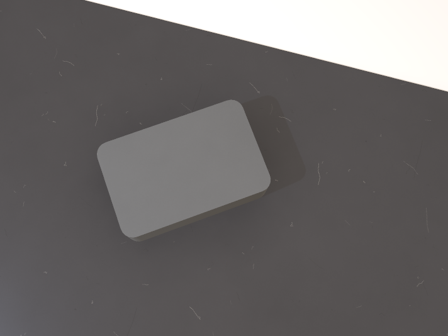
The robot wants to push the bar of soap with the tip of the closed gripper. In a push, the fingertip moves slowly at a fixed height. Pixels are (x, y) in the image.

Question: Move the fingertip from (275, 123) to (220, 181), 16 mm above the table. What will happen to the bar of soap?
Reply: It slides, and turns clockwise by about 20° (seen from above).
